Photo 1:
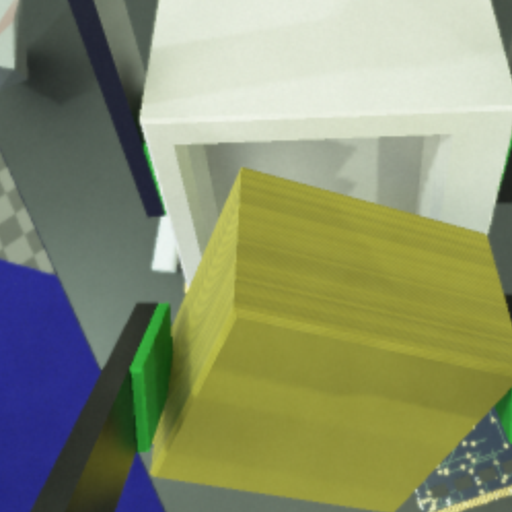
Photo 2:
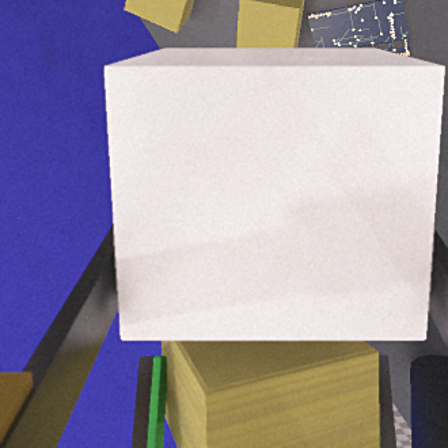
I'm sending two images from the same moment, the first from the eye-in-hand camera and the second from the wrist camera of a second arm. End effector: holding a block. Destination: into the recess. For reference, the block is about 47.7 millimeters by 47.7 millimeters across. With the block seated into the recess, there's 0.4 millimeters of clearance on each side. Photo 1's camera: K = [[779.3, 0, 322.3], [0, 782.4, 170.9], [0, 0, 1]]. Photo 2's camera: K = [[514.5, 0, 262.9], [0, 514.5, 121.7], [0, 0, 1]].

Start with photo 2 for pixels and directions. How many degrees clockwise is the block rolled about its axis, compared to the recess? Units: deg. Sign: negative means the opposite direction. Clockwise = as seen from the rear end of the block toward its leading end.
24
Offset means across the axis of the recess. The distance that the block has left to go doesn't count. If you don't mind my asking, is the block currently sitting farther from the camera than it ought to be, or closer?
closer
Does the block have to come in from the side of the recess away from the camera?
No
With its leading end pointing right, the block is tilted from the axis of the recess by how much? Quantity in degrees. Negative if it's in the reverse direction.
-1
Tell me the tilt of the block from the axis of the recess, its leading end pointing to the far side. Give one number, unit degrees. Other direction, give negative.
9
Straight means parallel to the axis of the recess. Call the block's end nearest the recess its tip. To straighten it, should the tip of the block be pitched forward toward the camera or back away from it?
The tip should be pitched forward toward the camera.
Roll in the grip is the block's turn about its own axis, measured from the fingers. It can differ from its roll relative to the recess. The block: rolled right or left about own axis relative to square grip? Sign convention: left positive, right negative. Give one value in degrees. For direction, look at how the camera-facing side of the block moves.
-22
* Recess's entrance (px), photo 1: (317,223)
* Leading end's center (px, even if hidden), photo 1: (319,283)
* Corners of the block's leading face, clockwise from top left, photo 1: (244,168), (479,232), (377,371), (174,329)
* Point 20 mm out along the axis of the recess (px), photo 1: (320,305)
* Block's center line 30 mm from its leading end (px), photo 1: (326,419)
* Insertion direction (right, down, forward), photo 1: [-0.03, -0.76, 0.65]
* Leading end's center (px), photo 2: (260,329)
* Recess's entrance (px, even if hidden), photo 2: (260,272)
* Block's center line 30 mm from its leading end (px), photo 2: (262,431)
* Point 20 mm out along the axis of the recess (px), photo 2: (260,334)
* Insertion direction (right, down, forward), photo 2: [0.00, -0.98, -0.20]
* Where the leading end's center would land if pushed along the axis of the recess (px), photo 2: (260,277)
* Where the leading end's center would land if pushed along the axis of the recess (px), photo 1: (317,215)
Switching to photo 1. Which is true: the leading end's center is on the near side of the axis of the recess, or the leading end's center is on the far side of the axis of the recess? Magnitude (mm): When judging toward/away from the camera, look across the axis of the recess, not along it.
Near side, 2.7 mm
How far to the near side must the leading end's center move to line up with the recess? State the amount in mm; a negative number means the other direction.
-2.7
